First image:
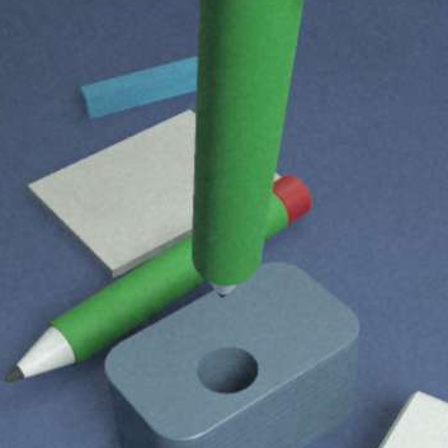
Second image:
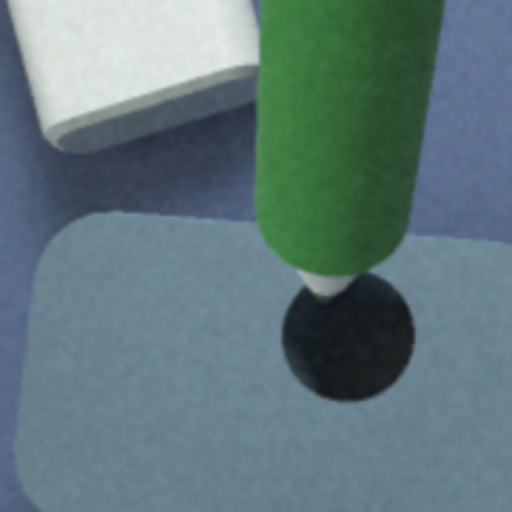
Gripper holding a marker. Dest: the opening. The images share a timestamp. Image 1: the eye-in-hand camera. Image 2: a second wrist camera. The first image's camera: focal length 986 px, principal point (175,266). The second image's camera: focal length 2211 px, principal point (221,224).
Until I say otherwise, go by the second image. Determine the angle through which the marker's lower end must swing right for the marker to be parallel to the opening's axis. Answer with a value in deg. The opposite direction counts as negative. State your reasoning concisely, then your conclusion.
Lower end at (324,296)
50 mm back along its center line: (344,87)
If it were straight, that would be at (263,230)
The difference has a component of 78.0 px right
At about 9.71 px/mm, that's 78.0 / 9.71 = 8.0 mm
Its tail end leans asin(8.0 / 50) = 9° that way, so its lower end points left
Final answer: +9

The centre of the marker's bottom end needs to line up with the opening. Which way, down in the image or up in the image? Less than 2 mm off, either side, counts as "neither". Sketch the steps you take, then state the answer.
Lower end at (324,296), opening at (348,335)
Gap along the axis ≈ 33.0 mm
Pushed straight in, it lands at (353,328)
Its miss has a component of 6.8 px up in the image
Scale that way ≈ 7.22 px/mm
Offset = 6.8 / 7.22 = 0.9 mm
Final answer: neither

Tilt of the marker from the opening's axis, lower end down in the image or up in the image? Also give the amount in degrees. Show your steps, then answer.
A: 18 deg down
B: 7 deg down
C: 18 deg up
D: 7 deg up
Lower end at (324,296)
50 mm back along its center line: (344,87)
If it were straight, that would be at (263,230)
The difference has a component of 145.9 px up in the image
At about 9.59 px/mm, that's 145.9 / 9.59 = 15.2 mm
Its tail end leans asin(15.2 / 50) = 18° that way, so its lower end points down in the image
Final answer: A

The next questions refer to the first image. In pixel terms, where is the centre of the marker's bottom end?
(222,294)

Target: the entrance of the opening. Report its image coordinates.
(227,369)

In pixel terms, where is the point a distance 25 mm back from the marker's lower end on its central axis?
(226,252)

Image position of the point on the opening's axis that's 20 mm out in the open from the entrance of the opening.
(224,323)

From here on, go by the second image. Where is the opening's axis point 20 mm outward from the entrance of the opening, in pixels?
(330,317)

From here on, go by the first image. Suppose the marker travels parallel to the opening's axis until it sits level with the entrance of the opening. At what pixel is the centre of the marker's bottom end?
(227,373)
